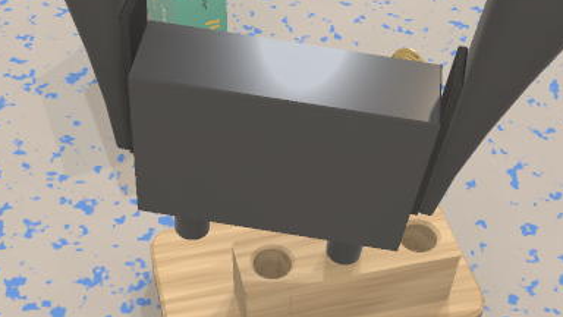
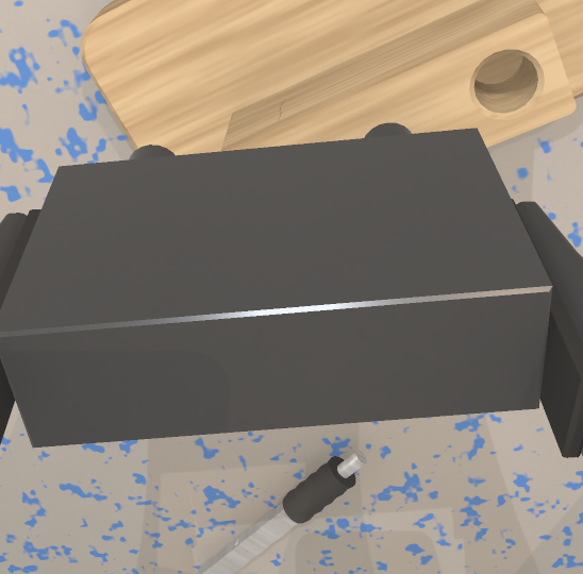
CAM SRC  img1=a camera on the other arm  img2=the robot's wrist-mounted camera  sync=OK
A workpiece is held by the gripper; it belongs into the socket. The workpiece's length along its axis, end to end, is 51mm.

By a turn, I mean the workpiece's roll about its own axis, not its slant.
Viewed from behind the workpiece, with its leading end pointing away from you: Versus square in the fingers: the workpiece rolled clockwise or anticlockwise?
anticlockwise
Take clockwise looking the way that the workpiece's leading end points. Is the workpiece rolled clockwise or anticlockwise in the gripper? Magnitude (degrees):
anticlockwise, 4°
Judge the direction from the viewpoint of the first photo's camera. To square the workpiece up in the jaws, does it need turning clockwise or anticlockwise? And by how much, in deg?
clockwise, 4°
